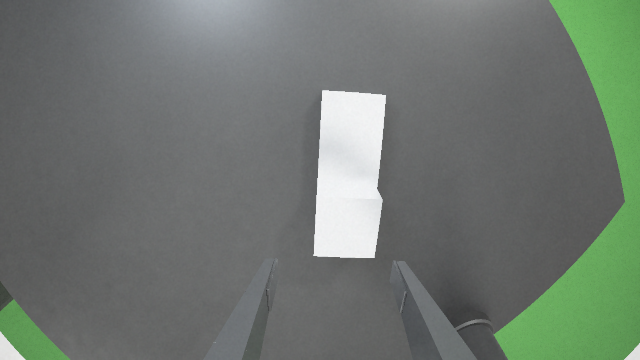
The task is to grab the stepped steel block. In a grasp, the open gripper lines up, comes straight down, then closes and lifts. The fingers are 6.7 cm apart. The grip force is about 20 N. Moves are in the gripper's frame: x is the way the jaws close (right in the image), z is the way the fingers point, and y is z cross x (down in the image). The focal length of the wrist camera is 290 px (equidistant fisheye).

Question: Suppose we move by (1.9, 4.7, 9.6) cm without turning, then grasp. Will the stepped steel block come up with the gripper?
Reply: No.

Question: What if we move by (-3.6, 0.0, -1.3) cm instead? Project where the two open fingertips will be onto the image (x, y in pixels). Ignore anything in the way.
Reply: (213, 275) and (331, 283)

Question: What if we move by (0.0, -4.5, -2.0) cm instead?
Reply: (268, 212) and (412, 216)
